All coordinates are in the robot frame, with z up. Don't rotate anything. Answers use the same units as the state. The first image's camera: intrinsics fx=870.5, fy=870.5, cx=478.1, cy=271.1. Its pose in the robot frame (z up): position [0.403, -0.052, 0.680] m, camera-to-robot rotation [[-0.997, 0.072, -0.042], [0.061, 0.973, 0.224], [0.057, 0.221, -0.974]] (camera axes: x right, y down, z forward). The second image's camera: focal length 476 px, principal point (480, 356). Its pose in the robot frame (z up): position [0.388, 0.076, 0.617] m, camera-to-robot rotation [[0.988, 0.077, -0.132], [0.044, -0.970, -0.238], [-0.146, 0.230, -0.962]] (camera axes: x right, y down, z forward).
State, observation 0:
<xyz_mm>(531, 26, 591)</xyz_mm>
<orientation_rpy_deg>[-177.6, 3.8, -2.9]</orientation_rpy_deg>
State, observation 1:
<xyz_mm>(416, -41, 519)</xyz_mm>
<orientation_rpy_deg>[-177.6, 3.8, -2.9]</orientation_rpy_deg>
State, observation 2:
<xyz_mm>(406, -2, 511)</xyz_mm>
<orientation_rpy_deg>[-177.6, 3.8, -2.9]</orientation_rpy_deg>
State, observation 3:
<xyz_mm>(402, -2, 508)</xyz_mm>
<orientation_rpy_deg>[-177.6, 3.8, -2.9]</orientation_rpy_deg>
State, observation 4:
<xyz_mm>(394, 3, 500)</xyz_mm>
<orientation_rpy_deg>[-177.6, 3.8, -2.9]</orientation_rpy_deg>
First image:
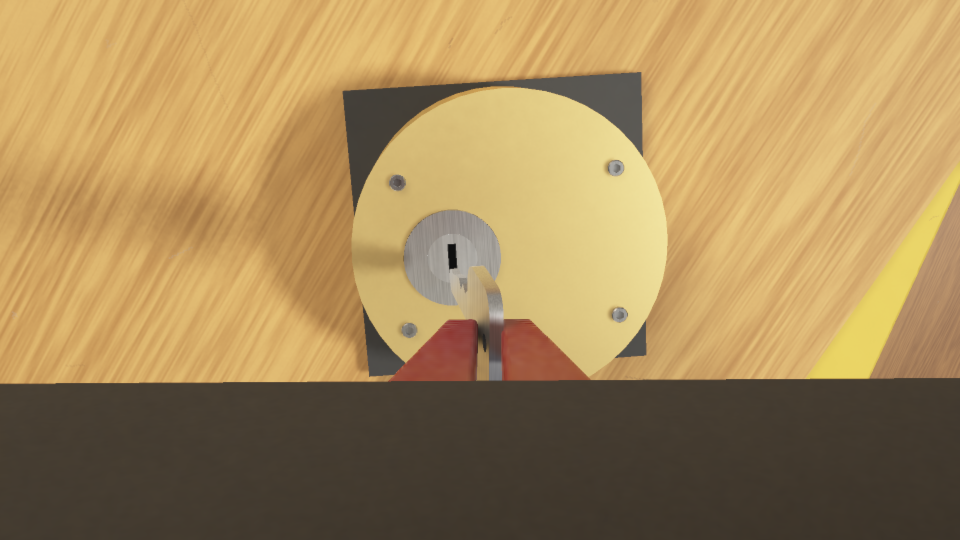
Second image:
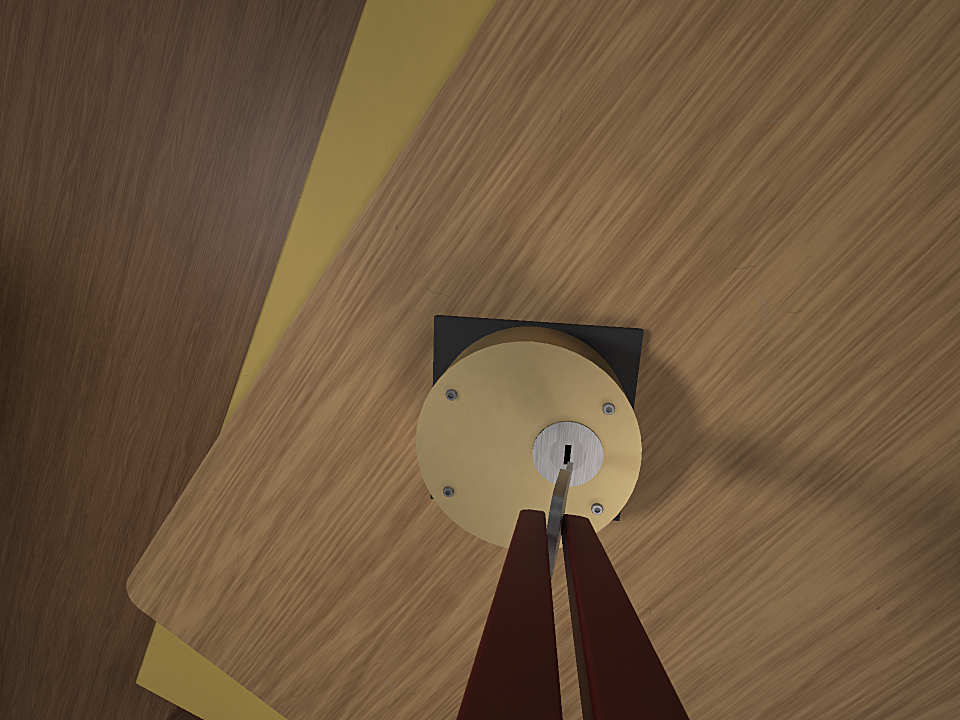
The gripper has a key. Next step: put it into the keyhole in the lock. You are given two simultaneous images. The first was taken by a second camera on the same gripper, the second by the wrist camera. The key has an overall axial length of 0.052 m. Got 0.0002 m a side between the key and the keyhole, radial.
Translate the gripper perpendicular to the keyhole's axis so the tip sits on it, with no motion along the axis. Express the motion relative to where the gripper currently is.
(0, -1, 0)

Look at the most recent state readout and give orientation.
[-177.6, 3.8, -2.9]

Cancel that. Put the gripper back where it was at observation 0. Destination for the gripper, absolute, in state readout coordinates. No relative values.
(531, 26, 591)
